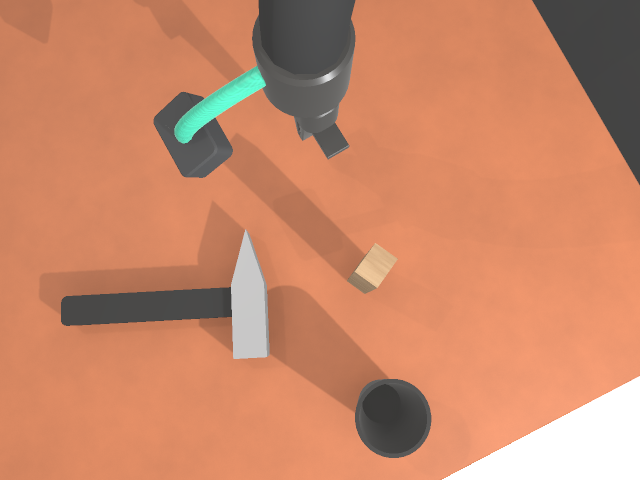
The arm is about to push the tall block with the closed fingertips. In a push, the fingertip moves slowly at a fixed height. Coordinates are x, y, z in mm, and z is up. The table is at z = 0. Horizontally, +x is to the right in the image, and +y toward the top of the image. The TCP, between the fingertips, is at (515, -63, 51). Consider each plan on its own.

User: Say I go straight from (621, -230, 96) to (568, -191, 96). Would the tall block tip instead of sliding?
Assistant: Yes

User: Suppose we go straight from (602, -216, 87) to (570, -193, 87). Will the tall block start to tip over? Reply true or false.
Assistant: true

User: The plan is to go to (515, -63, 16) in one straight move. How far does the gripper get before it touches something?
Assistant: All the way

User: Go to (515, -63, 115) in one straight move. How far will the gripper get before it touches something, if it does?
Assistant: All the way
